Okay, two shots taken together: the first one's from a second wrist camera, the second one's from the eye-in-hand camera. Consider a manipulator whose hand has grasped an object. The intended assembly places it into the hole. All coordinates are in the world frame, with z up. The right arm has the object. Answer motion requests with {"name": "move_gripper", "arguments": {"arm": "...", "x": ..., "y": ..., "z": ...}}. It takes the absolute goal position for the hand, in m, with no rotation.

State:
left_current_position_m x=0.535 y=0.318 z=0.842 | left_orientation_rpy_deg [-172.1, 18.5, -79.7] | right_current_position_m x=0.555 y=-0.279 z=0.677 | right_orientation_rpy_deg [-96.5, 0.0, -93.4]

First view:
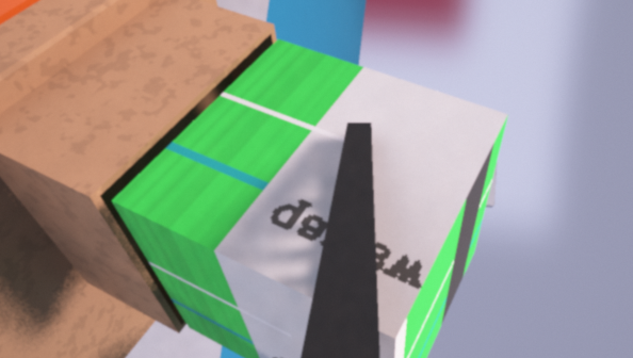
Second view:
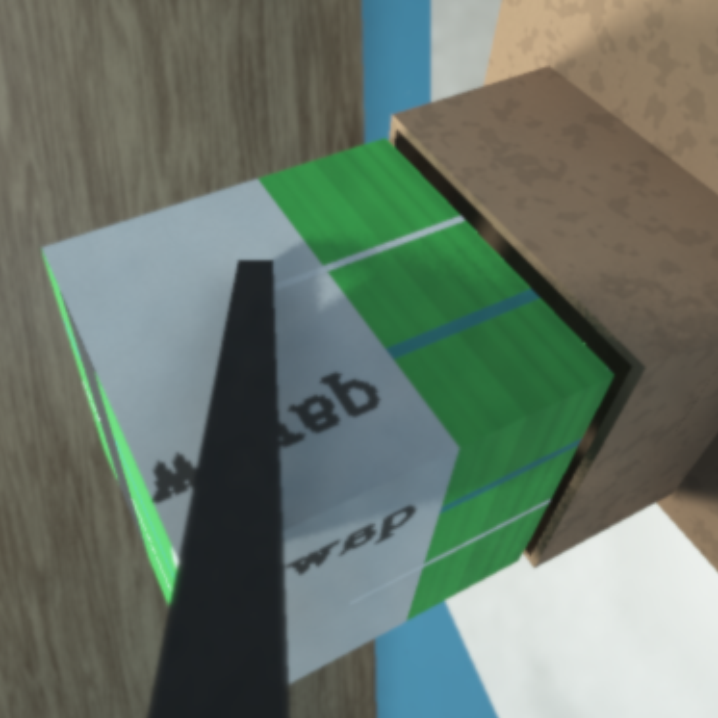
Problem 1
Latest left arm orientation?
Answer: [-172.1, 18.5, -79.7]
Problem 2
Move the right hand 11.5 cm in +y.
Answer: {"name": "move_gripper", "arguments": {"arm": "right", "x": 0.555, "y": -0.164, "z": 0.677}}
